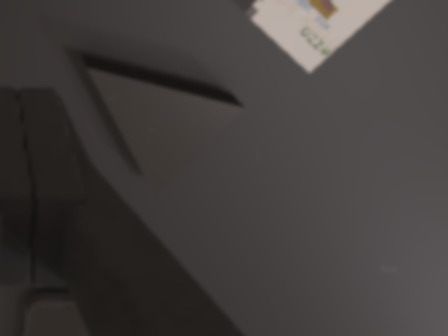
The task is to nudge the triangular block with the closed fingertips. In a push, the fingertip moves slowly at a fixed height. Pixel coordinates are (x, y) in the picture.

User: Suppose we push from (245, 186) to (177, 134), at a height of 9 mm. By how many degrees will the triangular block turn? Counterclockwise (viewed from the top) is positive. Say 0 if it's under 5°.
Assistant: 0
